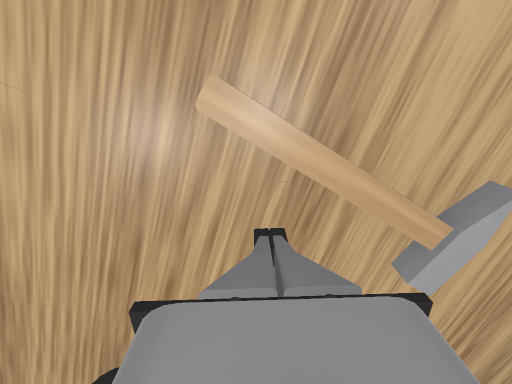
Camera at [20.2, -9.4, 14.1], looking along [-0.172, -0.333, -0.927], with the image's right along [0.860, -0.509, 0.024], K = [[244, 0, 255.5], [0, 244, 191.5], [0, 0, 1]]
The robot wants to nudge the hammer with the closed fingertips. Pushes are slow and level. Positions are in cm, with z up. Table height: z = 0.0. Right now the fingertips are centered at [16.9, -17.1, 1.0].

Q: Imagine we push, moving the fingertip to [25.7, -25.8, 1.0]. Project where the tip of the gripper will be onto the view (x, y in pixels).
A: [443, 272]

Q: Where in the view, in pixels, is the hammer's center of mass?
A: [432, 237]

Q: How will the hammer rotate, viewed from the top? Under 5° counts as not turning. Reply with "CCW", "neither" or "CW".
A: CCW
